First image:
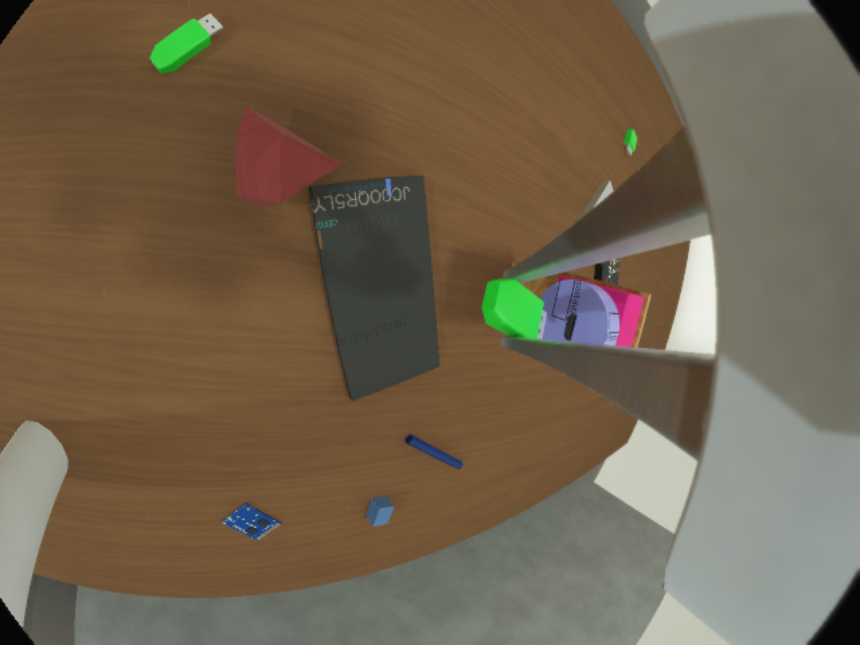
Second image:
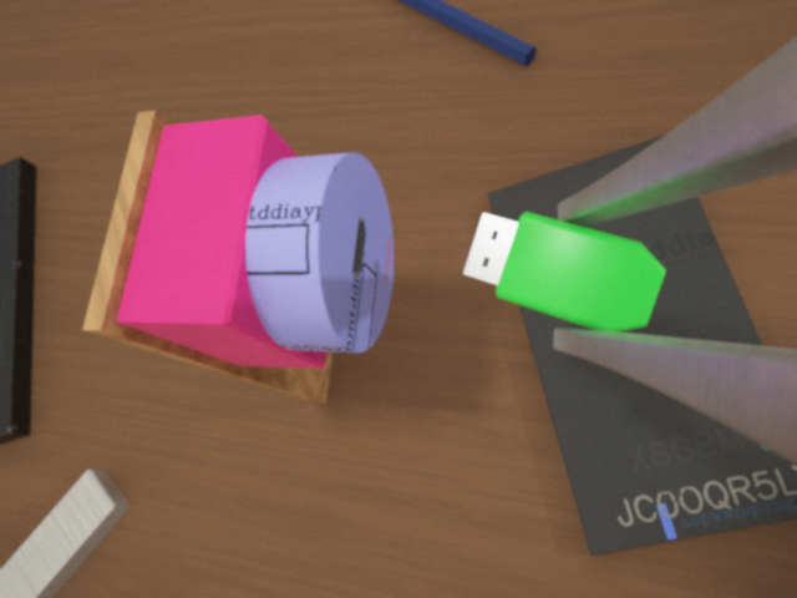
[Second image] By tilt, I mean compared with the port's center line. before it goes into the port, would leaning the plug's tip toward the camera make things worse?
no
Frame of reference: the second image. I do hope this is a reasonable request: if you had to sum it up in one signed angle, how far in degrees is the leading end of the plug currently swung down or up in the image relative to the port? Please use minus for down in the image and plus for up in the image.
+17°
